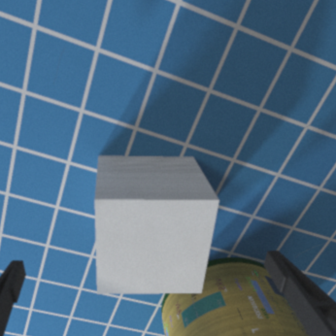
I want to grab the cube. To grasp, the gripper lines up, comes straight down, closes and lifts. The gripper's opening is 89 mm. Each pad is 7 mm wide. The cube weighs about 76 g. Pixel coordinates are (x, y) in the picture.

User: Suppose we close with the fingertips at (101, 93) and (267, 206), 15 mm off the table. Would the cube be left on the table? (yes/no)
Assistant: yes
